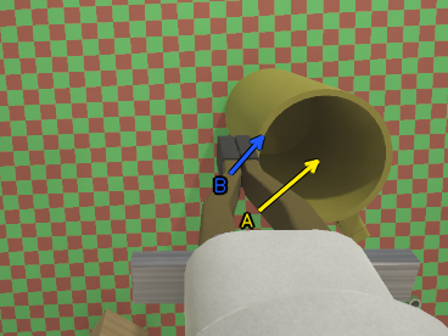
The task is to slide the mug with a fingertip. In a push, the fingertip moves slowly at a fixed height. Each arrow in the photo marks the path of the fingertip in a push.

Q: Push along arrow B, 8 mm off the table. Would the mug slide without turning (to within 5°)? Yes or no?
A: Yes
